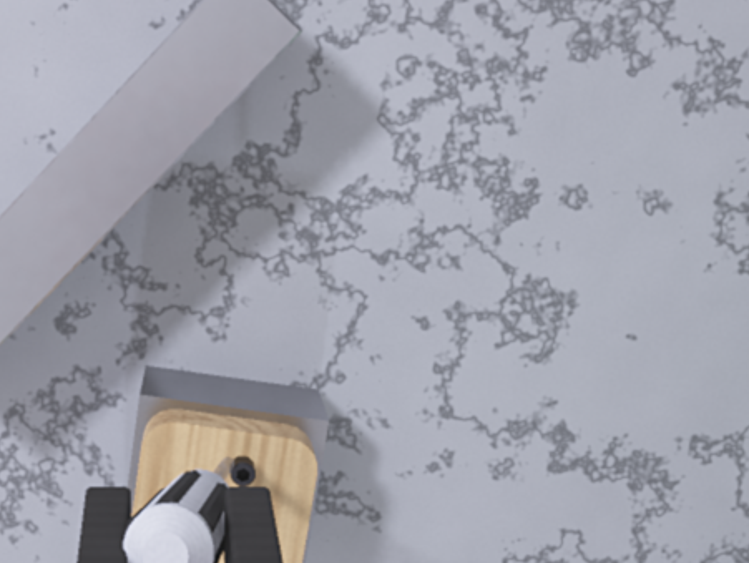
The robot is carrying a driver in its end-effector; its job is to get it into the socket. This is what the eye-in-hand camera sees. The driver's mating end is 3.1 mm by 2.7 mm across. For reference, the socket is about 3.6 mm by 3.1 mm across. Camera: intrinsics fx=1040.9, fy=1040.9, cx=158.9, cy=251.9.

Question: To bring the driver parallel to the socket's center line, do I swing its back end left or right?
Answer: right
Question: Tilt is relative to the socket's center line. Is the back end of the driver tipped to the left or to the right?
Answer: left
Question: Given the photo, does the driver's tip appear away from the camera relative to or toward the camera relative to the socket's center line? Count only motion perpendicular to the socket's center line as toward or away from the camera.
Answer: toward
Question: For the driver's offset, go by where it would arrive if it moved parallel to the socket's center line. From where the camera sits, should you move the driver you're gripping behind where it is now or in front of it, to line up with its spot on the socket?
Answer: Behind
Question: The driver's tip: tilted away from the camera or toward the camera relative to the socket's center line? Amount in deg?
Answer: away, 16°
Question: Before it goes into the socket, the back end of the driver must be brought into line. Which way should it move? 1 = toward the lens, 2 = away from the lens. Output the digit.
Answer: 2
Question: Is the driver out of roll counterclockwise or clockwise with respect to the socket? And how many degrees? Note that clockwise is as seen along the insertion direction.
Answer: Unclear from this view: probably between 16° clockwise and 15° counterclockwise. A closer look or another angle would help.
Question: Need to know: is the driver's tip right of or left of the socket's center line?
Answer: left
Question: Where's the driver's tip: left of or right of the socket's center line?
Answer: left
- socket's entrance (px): (243, 475)
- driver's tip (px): (228, 462)
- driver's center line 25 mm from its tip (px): (219, 475)
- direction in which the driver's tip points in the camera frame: [0.14, 0.09, 0.99]
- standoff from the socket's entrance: 1.3 mm
